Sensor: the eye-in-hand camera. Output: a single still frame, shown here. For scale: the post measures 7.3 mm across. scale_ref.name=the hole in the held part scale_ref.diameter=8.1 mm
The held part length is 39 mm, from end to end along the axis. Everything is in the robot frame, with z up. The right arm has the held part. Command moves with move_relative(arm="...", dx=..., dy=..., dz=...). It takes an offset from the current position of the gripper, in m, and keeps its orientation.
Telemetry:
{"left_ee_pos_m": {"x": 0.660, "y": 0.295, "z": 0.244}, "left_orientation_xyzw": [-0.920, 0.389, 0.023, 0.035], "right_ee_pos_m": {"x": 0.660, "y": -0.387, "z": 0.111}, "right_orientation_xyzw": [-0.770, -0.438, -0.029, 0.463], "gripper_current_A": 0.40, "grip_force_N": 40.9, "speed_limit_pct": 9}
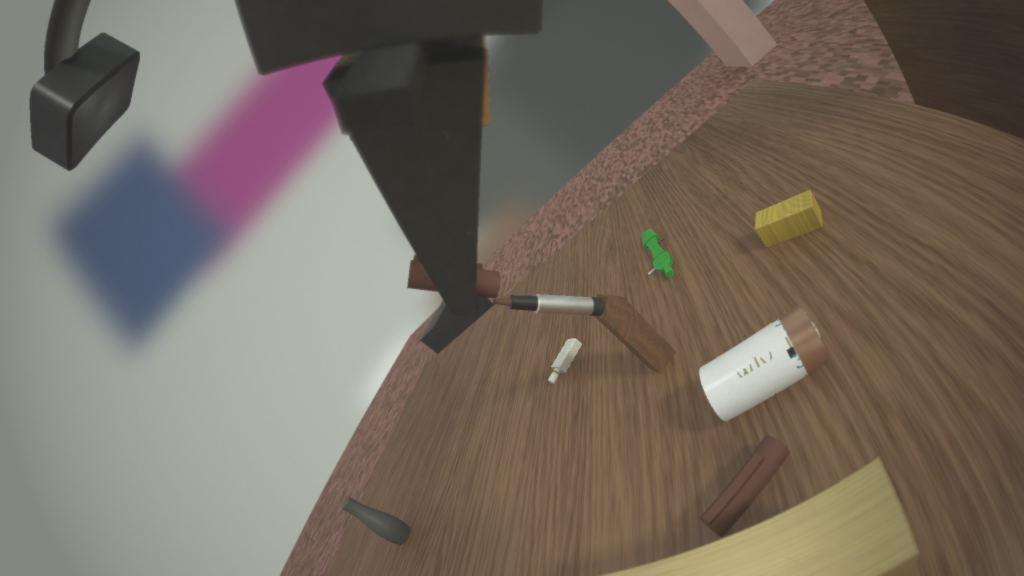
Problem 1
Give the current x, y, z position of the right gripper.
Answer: {"x": 0.660, "y": -0.387, "z": 0.111}
